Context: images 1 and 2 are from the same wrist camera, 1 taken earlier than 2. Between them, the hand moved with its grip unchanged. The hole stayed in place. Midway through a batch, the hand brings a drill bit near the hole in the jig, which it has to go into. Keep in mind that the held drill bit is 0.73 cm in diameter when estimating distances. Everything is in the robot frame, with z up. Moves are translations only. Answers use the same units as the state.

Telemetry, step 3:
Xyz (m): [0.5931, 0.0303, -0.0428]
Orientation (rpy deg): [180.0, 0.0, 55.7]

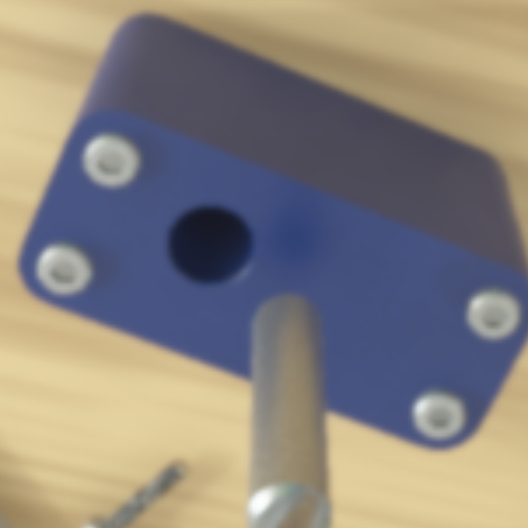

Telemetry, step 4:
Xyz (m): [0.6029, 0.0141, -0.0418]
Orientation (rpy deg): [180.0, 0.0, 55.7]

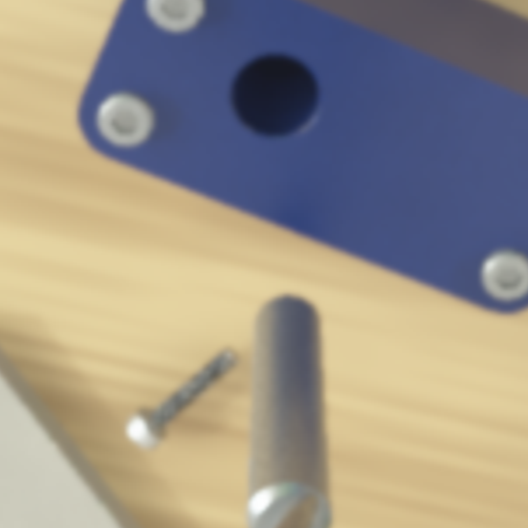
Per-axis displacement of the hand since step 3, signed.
[0.0098, -0.0162, 0.0010]
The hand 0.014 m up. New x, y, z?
[0.6029, 0.0141, -0.0278]
